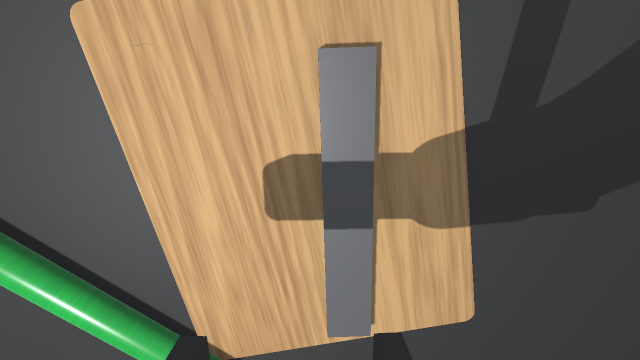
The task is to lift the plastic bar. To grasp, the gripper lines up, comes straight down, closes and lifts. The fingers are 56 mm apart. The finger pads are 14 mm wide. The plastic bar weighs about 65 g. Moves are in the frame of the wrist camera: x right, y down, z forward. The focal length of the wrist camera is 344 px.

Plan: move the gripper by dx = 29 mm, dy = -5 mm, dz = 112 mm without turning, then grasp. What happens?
It's held firmly, and lifts cleanly.

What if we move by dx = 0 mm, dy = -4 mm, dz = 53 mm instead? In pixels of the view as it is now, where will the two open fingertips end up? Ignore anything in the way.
(243, 289) and (356, 288)

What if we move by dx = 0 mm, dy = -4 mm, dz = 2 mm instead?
(211, 338) and (371, 335)

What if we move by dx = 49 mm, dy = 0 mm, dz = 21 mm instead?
(348, 325) and (486, 323)

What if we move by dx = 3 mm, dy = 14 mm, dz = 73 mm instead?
(256, 311) and (357, 309)
